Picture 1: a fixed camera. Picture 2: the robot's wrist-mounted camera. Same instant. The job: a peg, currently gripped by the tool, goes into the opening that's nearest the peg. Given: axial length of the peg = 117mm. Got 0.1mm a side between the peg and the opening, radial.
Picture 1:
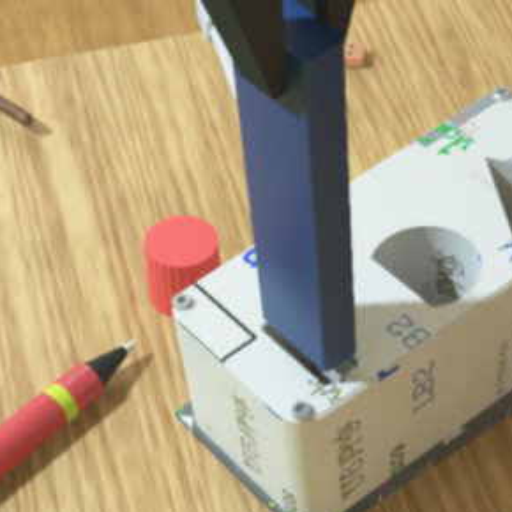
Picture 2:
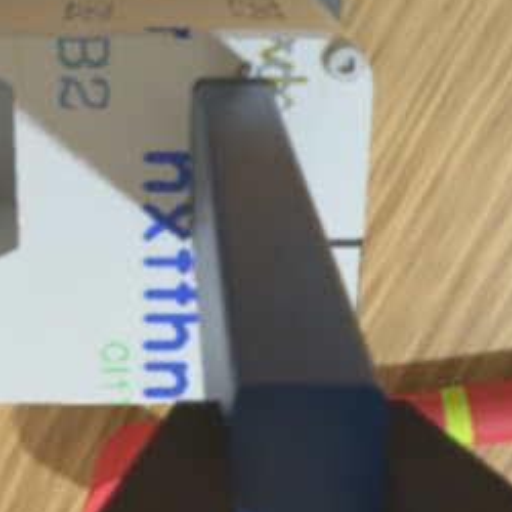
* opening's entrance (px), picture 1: x=309, y=344
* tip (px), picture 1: x=308, y=333
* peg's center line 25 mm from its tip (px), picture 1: x=304, y=278
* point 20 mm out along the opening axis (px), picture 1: x=305, y=302
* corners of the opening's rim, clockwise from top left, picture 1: x=260, y=327, x=293, y=305, x=360, y=362, x=326, y=385
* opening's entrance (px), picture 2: x=230, y=168
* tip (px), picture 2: x=232, y=177
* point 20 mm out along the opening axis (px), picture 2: x=238, y=202
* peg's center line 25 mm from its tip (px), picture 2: x=241, y=222
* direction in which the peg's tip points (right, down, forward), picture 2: [0.01, -0.37, 0.93]
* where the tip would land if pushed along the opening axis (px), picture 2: x=231, y=168
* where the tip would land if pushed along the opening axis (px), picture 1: x=309, y=344
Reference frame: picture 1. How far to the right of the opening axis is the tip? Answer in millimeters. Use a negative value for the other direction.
0.0
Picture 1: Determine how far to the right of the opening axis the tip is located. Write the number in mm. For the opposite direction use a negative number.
0.0
